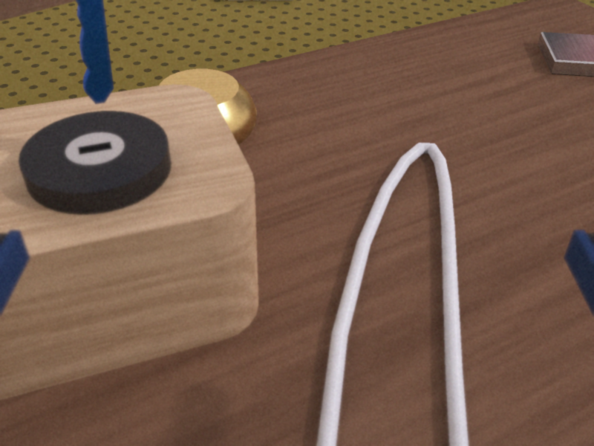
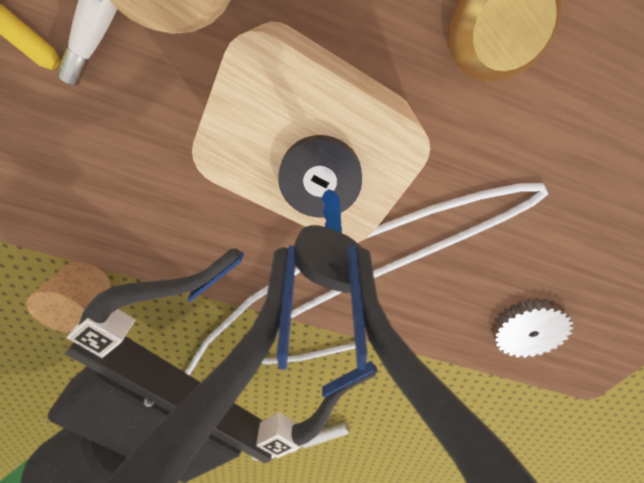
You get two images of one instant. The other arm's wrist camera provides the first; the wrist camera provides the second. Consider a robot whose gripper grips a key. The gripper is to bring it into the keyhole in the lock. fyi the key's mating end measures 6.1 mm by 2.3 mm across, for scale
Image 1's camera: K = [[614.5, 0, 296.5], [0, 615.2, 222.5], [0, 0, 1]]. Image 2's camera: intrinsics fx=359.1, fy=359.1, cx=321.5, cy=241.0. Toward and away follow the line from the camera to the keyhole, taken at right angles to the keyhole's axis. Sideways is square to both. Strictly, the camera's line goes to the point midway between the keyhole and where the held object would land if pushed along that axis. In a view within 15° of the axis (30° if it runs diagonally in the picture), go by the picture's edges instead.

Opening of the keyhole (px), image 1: [95, 148]
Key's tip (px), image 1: [99, 100]
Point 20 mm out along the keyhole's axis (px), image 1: [74, 61]
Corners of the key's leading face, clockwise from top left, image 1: [93, 98], [102, 97], [104, 102], [95, 104]
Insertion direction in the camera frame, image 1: [-0.02, 0.75, 0.66]
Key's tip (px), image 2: [329, 192]
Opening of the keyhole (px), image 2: [320, 181]
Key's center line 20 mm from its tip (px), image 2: [330, 227]
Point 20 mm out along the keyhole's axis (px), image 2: [317, 209]
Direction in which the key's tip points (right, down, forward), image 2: [0.00, -0.63, 0.78]
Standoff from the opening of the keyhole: 9.7 mm
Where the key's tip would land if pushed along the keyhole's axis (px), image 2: [330, 180]
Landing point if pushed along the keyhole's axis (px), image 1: [107, 139]
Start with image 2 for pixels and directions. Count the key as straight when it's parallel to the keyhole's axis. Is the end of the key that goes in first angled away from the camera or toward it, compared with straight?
toward
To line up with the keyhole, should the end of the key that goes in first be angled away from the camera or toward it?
away
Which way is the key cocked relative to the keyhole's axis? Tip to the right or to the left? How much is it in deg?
2° left
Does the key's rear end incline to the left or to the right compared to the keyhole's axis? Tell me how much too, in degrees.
2° right
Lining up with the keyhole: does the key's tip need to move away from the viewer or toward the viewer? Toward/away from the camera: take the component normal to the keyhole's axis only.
Away
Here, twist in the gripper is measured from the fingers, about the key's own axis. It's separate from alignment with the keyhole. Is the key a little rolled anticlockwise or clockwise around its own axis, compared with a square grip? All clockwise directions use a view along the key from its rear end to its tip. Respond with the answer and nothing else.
Clockwise
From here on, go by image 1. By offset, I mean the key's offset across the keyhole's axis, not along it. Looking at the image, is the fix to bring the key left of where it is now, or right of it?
The fix is to bring it left.
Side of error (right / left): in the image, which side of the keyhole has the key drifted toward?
Right
